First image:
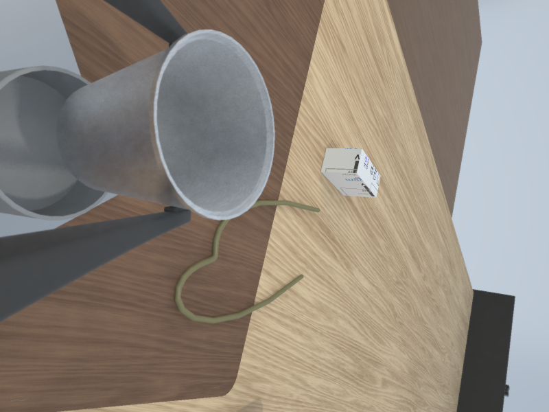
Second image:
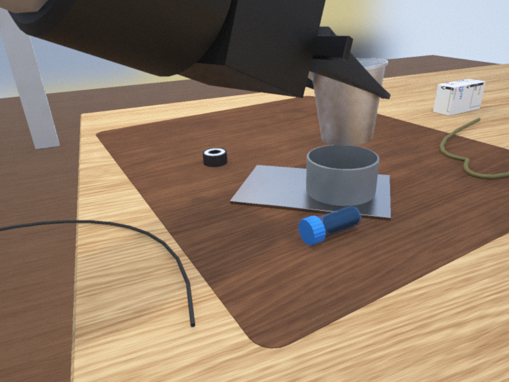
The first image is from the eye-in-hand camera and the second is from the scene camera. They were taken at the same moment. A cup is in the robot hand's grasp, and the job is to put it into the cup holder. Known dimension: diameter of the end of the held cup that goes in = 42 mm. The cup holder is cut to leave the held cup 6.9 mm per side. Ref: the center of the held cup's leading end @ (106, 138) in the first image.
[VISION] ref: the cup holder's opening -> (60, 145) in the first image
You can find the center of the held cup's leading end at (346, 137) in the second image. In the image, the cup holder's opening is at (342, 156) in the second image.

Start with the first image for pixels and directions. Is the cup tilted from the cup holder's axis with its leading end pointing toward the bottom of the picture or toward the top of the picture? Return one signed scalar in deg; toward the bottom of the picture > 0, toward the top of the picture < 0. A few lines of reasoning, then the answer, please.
Leading end at (106, 138)
50 mm back along its center line: (201, 129)
If it were straight, that would be at (202, 138)
The difference has a component of 8.6 px toward the top of the picture
At about 3.01 px/mm, that's 8.6 / 3.01 = 2.9 mm
Its back end leans asin(2.9 / 50) = 3° that way, so its leading end points toward the bottom of the picture
Answer: 3
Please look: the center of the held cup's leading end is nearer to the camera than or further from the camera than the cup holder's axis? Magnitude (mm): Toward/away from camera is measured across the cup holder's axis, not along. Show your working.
The first image: leading end at (106, 138), cup holder at (60, 145)
The second image: leading end at (346, 137), cup holder at (342, 156)
Let g be the gap along the axis, d the offset away from the first image's camera, and s the offset downward in the first image
s ≈ -2.5 mm
In the first image it looks 16.8 mm out along the axis: 0.53 g + 0.85 d + 0.01 s = 16.8
In the second image it looks 15.4 mm out along the axis: 0.94 g + 0.32 d - 0.13 s = 15.4
Solving: g = 11.8 mm, d = 12.4 mm
Answer: 12.4 mm further
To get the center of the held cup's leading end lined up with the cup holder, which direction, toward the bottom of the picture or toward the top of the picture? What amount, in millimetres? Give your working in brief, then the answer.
Leading end at (106, 138), cup holder at (60, 145)
Gap along the axis ≈ 11.8 mm
Pushed straight in, it lands at (88, 138)
Its miss has a component of 6.3 px toward the top of the picture
Scale that way ≈ 2.53 px/mm
Offset = 6.3 / 2.53 = 2.5 mm
Answer: 2.5 mm down
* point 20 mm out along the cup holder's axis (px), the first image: (92, 145)
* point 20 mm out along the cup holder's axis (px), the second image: (344, 132)
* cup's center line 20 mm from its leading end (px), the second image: (347, 114)
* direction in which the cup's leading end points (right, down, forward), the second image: [0.09, 0.90, 0.42]
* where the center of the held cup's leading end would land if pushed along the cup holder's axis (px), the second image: (345, 151)
